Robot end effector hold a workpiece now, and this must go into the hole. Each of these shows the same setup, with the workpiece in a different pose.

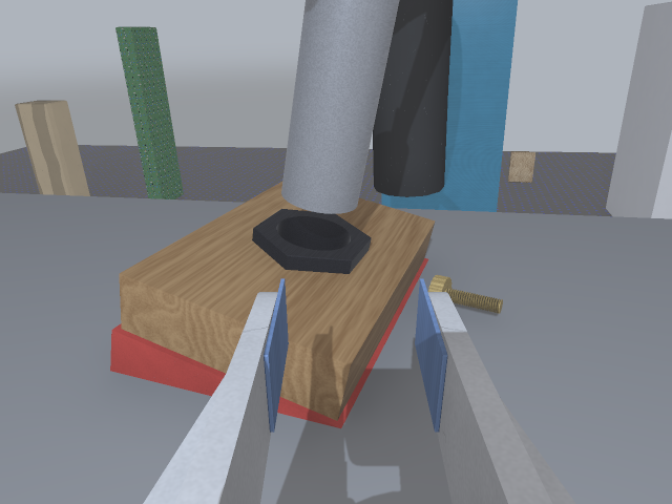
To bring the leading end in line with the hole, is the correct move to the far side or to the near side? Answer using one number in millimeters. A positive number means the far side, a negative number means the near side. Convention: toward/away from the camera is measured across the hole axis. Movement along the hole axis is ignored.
0.0
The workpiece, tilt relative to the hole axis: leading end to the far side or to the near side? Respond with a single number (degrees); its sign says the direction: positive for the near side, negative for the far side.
0
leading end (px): (319, 197)
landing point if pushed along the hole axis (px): (314, 232)

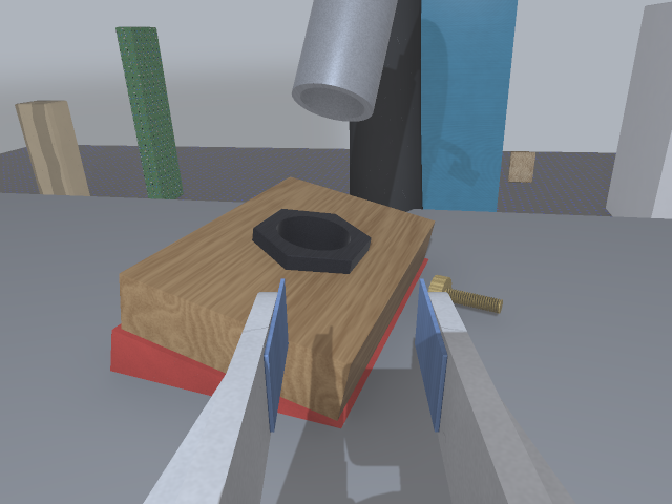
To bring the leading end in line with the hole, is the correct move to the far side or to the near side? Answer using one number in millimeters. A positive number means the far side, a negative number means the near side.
-2.5
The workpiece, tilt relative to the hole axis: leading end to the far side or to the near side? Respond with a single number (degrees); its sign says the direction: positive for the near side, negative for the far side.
33
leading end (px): (332, 103)
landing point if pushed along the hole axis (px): (311, 229)
